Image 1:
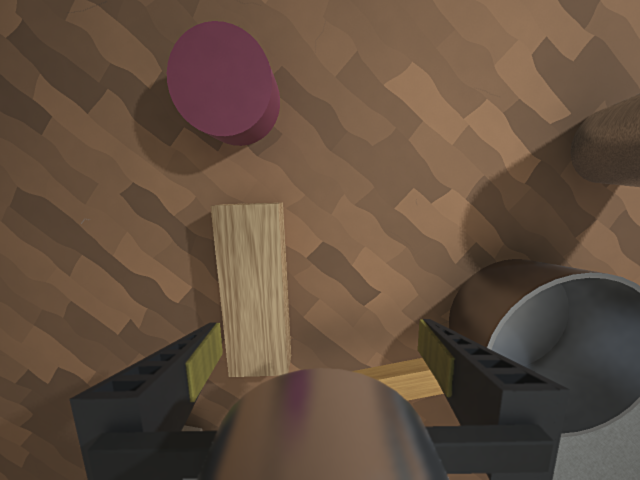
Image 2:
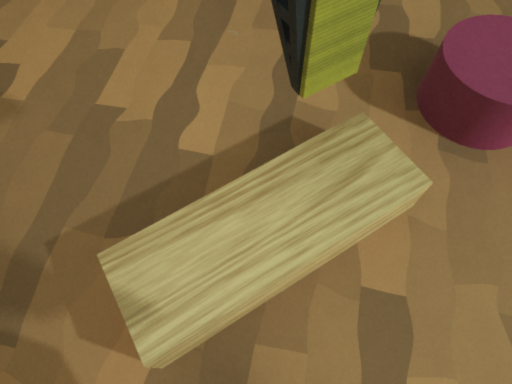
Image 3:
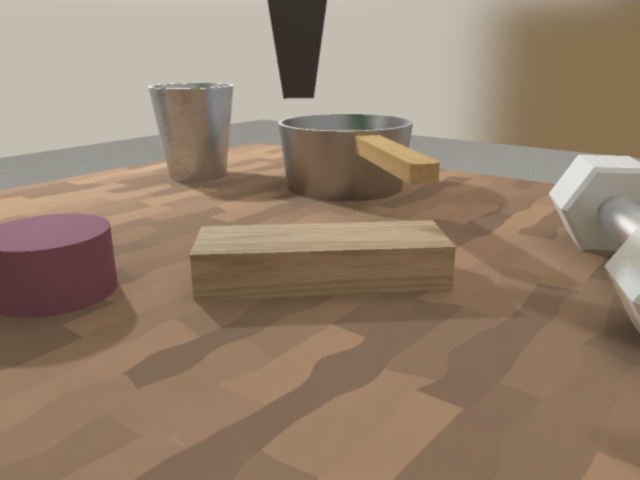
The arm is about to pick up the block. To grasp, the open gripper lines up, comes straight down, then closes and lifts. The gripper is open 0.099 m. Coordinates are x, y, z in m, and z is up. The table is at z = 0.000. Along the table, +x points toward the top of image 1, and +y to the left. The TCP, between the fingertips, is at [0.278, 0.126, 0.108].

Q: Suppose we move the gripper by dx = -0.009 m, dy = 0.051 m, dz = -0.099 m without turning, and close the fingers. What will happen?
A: It's held firmly, and lifts cleanly.

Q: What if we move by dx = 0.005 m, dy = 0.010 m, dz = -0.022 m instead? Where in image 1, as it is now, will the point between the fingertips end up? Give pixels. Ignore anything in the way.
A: [303, 307]

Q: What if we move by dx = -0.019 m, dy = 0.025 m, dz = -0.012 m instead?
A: [275, 354]

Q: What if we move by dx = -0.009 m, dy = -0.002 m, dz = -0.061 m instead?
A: [322, 301]

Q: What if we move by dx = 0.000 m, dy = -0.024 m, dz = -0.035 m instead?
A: [357, 305]

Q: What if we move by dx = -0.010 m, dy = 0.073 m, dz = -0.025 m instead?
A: [198, 328]

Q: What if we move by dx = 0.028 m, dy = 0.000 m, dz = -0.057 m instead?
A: [319, 254]

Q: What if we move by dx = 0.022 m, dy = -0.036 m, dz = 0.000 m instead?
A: [393, 294]
